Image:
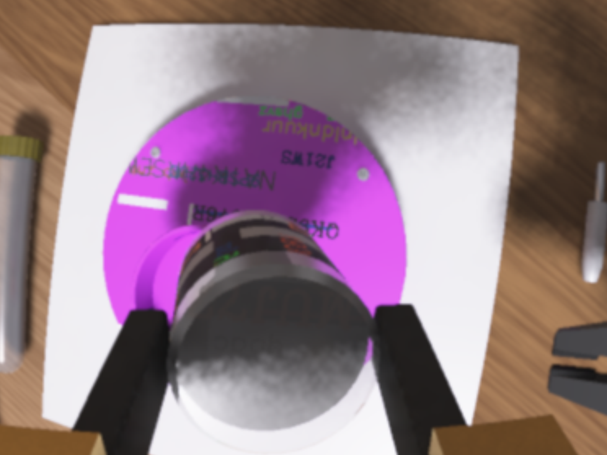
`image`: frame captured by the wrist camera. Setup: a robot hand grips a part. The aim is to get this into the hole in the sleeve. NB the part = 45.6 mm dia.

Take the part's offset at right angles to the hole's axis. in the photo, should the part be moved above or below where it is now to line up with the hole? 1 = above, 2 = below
2

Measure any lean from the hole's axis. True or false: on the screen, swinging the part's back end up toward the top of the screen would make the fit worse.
False

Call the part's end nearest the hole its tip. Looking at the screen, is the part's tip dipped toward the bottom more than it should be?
No

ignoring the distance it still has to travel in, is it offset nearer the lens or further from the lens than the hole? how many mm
nearer the lens, 24.2 mm

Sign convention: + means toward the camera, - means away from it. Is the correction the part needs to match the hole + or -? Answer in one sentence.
The correction is -.

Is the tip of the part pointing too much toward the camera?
No

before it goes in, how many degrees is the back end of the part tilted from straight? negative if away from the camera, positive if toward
+19°

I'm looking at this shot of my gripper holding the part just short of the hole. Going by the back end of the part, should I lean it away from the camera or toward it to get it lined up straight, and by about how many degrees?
Away from the camera, 19°
